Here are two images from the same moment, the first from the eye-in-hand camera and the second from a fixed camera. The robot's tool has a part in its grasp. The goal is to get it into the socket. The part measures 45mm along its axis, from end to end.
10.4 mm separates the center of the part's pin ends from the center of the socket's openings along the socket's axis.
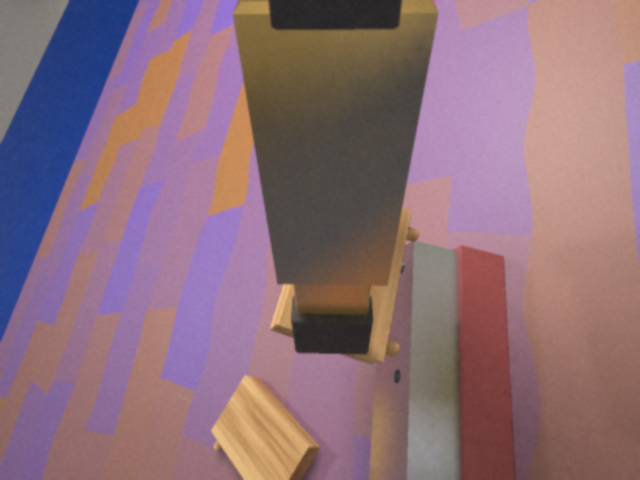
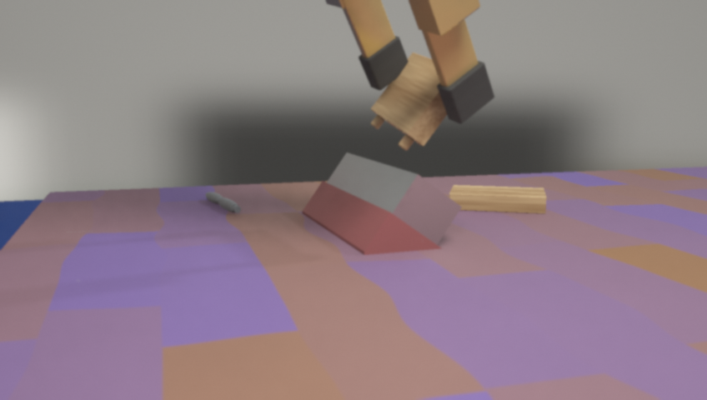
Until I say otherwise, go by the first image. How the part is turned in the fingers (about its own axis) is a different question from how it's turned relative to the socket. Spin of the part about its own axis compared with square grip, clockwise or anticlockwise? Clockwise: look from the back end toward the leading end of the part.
Clockwise
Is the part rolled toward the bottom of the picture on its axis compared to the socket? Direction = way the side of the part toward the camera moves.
No
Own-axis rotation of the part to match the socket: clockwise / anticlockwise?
Clockwise
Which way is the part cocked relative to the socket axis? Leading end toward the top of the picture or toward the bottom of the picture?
Down
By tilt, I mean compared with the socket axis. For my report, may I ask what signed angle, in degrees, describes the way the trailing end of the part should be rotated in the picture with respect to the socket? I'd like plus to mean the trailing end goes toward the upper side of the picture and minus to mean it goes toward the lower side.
-9°
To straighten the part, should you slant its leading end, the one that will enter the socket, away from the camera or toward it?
away
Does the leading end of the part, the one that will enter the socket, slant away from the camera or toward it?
toward
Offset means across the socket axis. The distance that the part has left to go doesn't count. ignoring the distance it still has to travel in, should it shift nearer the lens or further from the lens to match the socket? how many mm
further from the lens, 21.2 mm
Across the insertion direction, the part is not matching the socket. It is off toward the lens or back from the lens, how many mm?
Toward the lens, 21.2 mm.
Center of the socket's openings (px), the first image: (399, 319)
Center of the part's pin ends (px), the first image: (407, 290)
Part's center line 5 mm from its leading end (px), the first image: (395, 285)
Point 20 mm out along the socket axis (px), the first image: (357, 311)
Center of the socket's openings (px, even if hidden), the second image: (405, 176)
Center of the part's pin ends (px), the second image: (387, 136)
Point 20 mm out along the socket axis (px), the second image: (425, 145)
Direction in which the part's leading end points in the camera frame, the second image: [-0.59, 0.80, 0.11]
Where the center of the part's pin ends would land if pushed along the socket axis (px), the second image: (376, 153)
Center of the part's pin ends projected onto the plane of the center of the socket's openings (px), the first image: (430, 295)
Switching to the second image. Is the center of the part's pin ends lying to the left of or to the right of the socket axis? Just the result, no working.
Left
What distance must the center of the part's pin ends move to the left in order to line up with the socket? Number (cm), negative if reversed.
-1.95
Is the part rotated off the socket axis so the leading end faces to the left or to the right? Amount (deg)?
3° left
